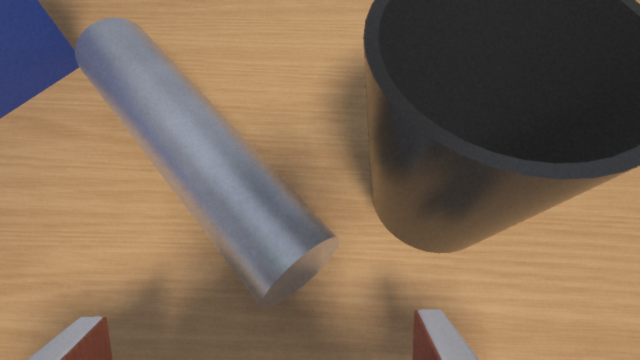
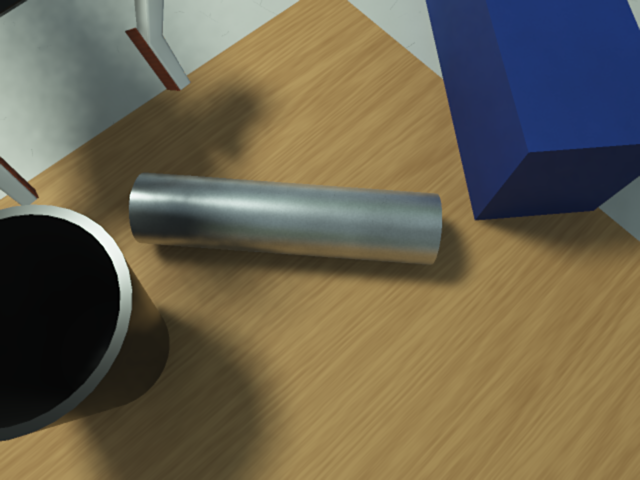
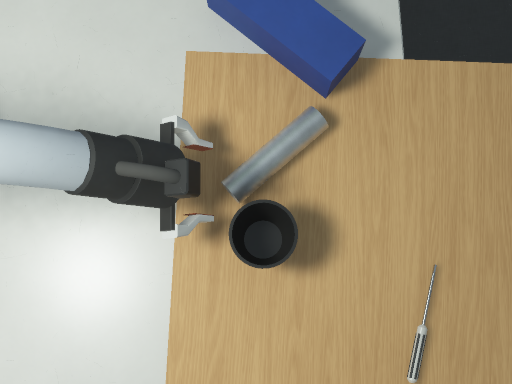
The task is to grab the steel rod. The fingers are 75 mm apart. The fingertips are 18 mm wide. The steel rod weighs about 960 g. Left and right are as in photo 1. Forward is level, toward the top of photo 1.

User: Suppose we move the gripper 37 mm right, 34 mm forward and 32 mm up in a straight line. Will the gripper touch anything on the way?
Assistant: Yes
